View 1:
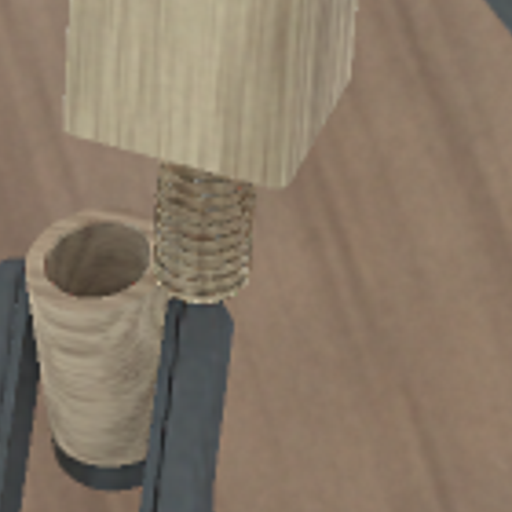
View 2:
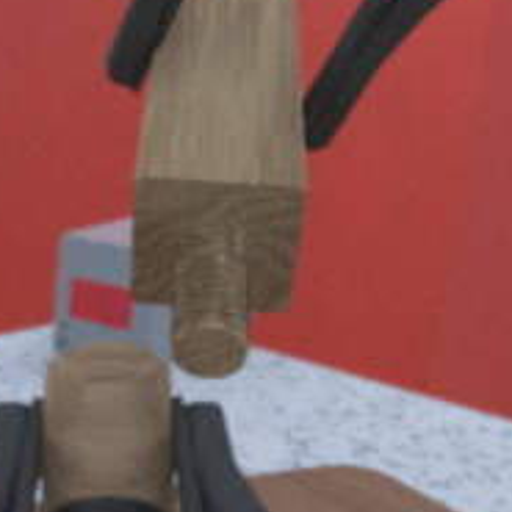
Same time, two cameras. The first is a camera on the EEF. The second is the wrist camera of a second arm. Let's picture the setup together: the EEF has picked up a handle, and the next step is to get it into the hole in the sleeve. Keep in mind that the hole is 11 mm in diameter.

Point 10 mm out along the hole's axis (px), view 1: (88, 180)
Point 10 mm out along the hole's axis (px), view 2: (107, 315)
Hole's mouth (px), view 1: (99, 257)
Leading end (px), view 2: (208, 354)
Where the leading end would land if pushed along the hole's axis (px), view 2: (210, 370)
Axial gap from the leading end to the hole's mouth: 2.5 mm
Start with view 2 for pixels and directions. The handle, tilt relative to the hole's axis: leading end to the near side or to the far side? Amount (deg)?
Near side, 8°
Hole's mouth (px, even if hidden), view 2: (107, 379)
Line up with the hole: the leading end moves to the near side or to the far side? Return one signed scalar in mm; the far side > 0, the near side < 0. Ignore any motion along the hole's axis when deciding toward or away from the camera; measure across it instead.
+1.2
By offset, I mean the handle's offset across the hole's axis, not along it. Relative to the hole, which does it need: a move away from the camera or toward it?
away
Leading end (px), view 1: (201, 273)
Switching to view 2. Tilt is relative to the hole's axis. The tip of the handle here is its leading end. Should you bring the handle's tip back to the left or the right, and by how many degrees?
The right, 5°
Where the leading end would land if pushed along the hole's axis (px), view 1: (203, 292)
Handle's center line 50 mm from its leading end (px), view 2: (221, 118)
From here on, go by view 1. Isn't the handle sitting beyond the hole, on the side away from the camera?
No
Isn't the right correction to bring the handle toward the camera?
No
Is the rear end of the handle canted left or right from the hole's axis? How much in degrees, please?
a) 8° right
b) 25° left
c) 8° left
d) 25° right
a
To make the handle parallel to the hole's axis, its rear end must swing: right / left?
Left
